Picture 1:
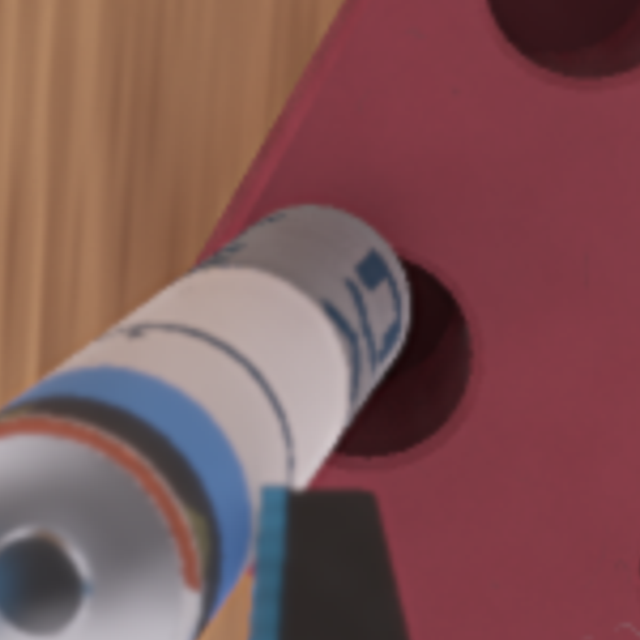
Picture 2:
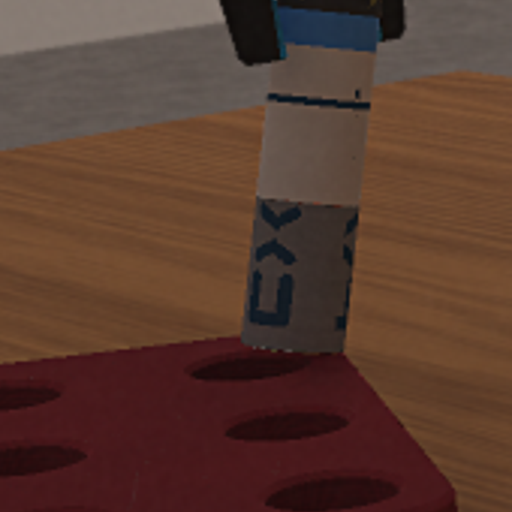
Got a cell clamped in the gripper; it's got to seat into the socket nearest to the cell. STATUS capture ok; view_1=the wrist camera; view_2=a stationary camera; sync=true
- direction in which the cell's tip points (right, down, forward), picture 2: [-0.10, 0.99, -0.03]
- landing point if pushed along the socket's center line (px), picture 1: [315, 292]

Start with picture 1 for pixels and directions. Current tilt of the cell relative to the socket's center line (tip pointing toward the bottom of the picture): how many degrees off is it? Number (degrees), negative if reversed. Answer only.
0
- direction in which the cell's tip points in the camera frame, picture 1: [0.22, -0.09, 0.97]
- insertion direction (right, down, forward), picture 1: [0.00, -0.09, 1.00]
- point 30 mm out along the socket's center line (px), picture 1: [373, 465]
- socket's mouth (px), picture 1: [367, 358]

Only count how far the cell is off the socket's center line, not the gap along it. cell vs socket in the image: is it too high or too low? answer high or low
high
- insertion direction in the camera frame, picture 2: [0.04, 0.99, 0.14]
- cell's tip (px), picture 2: [292, 347]
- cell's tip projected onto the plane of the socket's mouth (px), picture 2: [293, 363]

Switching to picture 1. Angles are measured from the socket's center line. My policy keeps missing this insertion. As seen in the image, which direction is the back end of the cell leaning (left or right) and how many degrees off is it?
Left, 13 degrees

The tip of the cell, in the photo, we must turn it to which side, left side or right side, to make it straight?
left
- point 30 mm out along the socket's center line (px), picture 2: [236, 200]

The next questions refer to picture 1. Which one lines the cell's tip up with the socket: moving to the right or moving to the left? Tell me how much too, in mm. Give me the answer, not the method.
5.0 mm right

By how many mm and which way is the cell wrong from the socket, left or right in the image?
5.0 mm left
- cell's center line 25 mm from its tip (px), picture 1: [240, 376]
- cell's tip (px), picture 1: [314, 300]
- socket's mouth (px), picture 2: [248, 365]

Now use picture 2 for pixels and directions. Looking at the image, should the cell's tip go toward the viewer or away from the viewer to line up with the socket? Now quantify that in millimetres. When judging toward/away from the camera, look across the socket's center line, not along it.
2.0 mm away

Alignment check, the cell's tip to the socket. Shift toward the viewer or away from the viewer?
away
